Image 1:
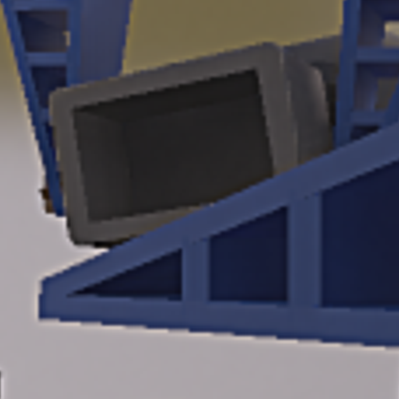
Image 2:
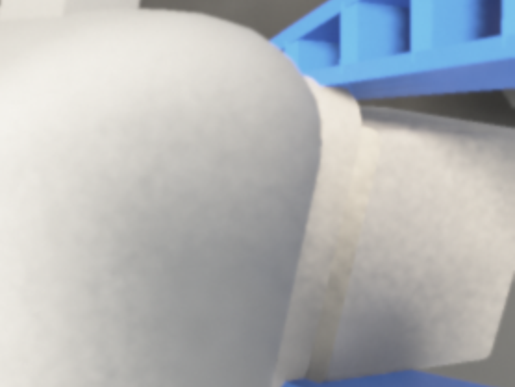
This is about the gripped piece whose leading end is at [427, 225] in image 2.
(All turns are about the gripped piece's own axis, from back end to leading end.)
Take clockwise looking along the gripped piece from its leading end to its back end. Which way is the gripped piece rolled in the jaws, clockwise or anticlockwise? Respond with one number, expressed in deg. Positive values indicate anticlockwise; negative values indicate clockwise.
13
